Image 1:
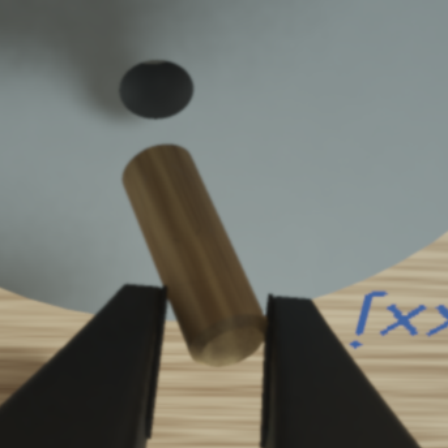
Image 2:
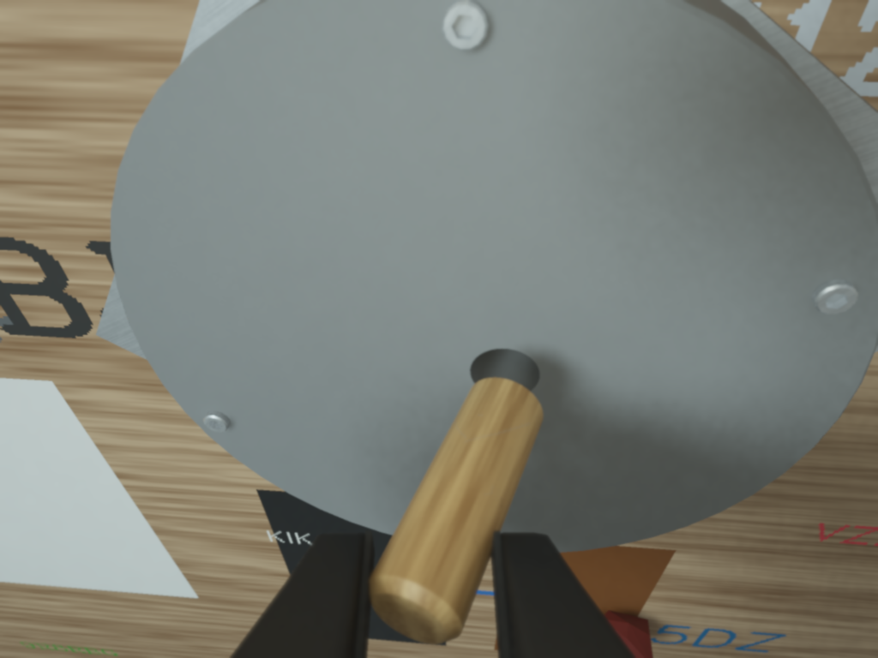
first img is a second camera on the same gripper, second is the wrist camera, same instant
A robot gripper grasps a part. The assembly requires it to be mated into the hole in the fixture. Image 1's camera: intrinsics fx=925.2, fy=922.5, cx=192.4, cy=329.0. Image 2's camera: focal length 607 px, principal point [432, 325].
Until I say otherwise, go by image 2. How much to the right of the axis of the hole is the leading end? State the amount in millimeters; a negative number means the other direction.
1
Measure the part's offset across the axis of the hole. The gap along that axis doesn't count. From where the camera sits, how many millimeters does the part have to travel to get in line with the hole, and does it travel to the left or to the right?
1 mm, to the left
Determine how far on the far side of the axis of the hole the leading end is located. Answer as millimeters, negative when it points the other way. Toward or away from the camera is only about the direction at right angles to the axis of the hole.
-6
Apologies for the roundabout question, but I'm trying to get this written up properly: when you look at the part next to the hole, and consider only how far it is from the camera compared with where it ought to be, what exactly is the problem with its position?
It's too close to the camera
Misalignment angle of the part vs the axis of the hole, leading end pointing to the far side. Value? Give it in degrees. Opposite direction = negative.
3
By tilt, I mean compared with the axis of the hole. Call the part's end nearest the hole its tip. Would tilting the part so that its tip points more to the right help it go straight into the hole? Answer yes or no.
no
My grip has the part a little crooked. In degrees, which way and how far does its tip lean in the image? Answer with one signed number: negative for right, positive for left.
-14°
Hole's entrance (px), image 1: [156, 90]
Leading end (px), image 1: [155, 166]
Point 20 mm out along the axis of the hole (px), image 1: [162, 168]
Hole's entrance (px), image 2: [504, 373]
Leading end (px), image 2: [507, 401]
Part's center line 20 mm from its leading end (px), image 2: [466, 492]
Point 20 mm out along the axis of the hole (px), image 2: [497, 458]
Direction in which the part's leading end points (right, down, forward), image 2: [0.39, -0.58, 0.71]
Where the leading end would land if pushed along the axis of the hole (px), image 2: [511, 350]
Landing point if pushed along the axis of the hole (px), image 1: [151, 118]
